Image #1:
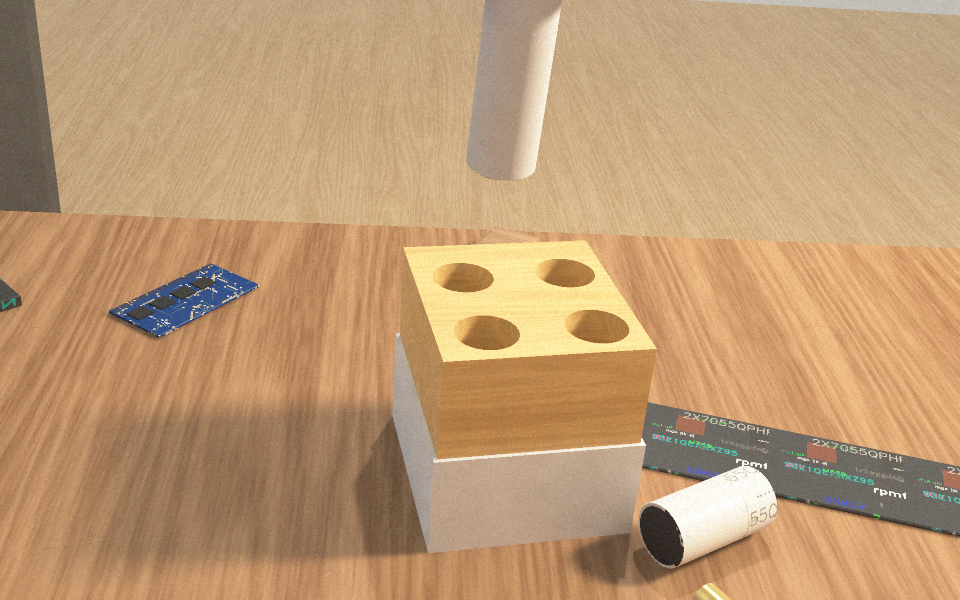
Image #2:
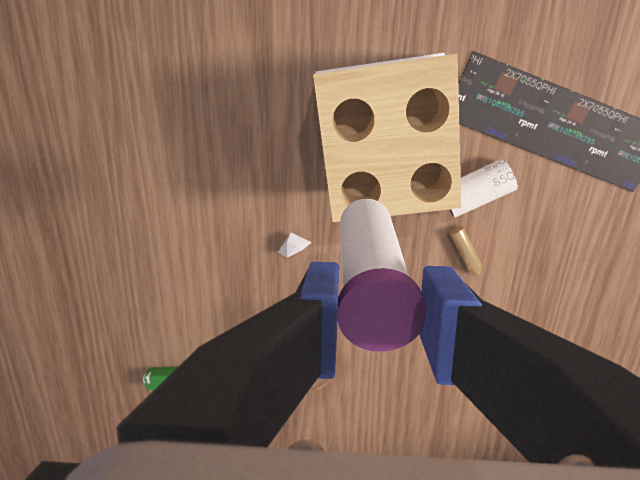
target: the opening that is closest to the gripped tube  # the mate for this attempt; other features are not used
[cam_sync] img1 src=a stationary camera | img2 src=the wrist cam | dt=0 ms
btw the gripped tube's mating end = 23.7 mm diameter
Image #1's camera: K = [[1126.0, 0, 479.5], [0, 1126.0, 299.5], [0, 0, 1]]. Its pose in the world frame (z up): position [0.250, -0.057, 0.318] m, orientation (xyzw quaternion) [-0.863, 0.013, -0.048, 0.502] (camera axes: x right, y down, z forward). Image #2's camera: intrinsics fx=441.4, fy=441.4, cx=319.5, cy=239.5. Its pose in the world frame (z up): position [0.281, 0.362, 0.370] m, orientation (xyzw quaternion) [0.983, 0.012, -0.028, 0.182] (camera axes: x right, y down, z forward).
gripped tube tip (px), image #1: (500, 165)
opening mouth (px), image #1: (486, 332)
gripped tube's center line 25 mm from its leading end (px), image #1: (509, 97)
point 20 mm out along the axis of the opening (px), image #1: (490, 284)
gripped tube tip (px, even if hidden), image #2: (365, 221)
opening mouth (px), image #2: (360, 191)
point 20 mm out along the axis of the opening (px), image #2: (361, 200)
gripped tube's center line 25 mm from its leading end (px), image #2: (369, 245)
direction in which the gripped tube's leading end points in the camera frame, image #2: [0.02, -0.44, 0.90]
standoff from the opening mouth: 64.7 mm
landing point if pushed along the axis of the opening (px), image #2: (361, 187)
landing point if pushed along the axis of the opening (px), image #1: (486, 329)

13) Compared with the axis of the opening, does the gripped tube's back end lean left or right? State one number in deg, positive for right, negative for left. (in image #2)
2.2

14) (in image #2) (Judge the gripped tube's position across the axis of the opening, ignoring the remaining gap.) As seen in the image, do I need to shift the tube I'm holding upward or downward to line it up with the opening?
downward

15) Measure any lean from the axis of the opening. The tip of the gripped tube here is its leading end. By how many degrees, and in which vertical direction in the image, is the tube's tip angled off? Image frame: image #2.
4.9° up

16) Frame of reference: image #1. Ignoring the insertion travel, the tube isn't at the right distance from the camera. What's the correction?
Bring it closer to the camera.
